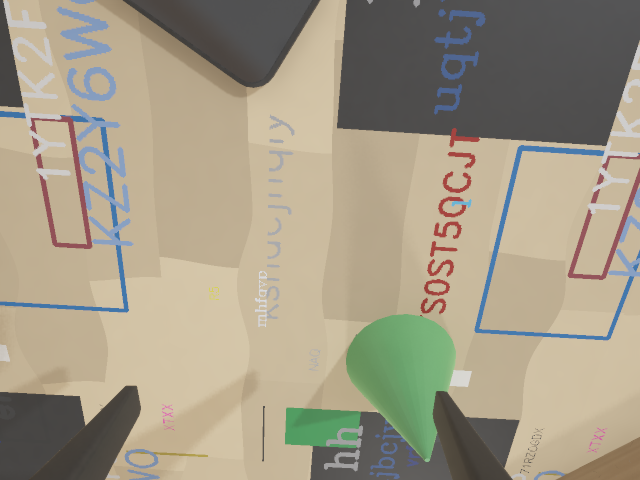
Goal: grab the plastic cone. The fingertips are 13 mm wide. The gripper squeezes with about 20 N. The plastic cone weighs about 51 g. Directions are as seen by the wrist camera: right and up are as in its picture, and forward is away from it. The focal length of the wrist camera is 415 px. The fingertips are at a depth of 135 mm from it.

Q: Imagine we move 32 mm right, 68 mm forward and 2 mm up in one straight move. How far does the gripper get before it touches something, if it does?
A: All the way

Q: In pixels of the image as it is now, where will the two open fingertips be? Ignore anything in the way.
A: [265, 341] and [461, 344]
